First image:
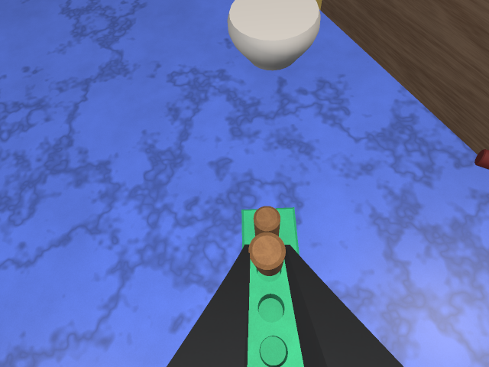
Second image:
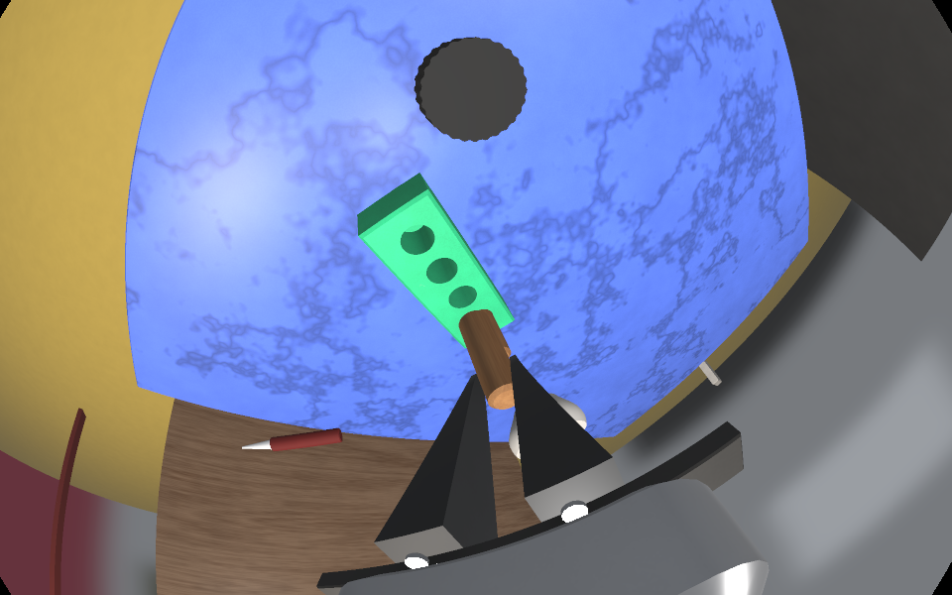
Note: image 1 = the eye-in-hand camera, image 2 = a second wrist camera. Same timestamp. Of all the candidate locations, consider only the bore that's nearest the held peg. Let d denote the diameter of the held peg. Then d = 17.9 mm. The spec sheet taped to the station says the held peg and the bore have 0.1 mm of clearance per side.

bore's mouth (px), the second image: (462, 297)
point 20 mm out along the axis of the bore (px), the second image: (472, 319)
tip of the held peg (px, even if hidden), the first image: (269, 262)
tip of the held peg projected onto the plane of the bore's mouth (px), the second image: (462, 297)
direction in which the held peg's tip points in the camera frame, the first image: [0.09, 0.34, 0.94]
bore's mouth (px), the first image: (268, 268)
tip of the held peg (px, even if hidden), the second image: (473, 320)
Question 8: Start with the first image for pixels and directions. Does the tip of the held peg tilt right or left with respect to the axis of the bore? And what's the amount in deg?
2° right
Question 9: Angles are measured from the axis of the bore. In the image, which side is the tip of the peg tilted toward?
Right
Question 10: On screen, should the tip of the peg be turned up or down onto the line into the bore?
down
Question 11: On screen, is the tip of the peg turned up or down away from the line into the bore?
up
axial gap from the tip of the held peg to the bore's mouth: 2.10 cm
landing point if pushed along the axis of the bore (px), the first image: (268, 268)
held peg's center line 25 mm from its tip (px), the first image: (268, 257)
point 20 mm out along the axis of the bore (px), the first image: (269, 262)
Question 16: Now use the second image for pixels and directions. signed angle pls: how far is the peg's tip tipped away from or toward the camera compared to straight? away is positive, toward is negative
+8°
